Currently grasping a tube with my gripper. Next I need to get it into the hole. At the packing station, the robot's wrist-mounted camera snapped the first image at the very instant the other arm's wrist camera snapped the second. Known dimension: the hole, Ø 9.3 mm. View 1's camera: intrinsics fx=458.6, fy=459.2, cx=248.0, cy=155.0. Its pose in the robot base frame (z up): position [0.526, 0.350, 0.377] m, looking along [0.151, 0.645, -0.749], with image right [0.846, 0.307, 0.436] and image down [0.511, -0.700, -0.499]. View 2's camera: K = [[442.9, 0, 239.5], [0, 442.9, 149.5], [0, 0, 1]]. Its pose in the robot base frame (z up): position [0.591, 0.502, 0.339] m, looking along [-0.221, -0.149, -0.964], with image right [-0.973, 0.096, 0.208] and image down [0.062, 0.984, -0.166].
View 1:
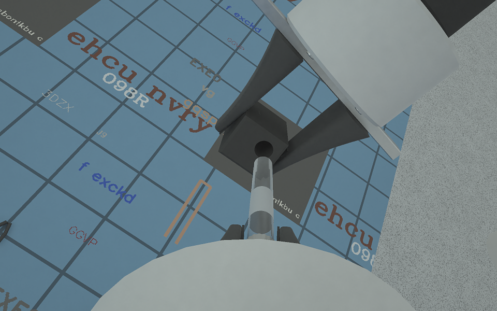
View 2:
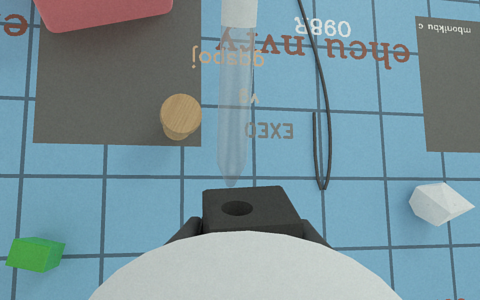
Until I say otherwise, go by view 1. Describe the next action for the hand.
Swing the tube's rear end 3 deg farther from the camera, pivoting on its tip. Shift the tube 3 mm closer to the camera. Then slide it straight in.
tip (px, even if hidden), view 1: (263, 160)
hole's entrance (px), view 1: (263, 149)
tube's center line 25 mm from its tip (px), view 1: (262, 178)
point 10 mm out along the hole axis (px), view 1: (263, 157)
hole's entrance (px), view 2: (237, 208)
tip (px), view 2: (230, 185)
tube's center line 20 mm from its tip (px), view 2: (233, 119)
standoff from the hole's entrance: 6 mm
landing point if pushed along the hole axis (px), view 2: (230, 204)
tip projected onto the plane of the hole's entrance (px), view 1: (263, 155)
